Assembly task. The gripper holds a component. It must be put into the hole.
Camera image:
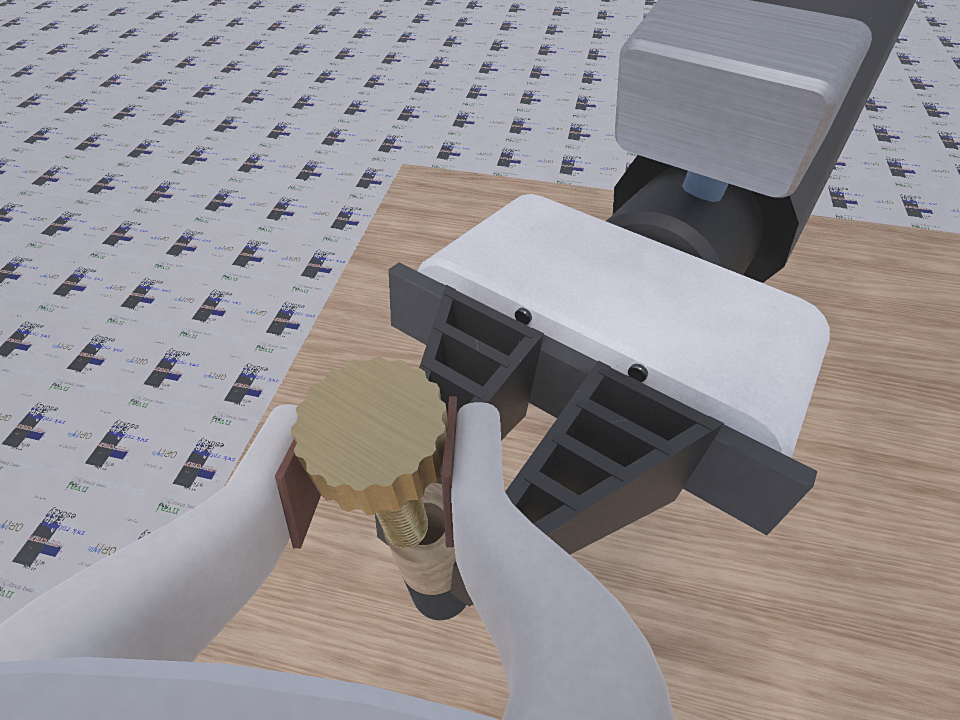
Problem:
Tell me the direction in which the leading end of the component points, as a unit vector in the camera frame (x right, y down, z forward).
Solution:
[0.01, 0.61, 0.79]

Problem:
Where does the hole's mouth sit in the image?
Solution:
(424, 520)

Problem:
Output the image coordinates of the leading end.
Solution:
(406, 527)

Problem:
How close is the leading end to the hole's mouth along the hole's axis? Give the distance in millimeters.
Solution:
4 mm

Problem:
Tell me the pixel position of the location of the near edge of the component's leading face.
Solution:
(412, 547)

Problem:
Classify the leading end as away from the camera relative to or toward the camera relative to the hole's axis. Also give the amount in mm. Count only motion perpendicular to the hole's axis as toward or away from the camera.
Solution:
Toward, 2 mm

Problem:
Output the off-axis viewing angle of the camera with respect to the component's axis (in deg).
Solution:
22 degrees

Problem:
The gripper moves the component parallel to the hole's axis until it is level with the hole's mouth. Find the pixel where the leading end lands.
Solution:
(409, 535)

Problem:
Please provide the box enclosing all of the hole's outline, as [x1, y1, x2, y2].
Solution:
[402, 499, 446, 542]

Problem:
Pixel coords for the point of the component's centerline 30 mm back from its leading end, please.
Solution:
(379, 447)

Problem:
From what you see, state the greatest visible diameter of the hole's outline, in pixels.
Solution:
45 px

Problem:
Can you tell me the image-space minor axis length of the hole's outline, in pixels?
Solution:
42 px

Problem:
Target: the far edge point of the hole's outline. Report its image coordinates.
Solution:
(418, 500)

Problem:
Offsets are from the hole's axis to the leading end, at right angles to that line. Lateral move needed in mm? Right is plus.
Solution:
3 mm

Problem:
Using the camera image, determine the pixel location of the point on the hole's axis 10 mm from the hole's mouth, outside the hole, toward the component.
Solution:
(418, 498)
